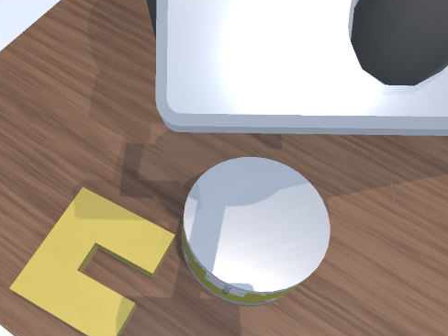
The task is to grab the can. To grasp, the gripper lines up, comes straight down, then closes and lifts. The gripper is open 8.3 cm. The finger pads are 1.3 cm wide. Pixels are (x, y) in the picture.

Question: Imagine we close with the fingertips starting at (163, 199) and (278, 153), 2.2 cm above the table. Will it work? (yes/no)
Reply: no
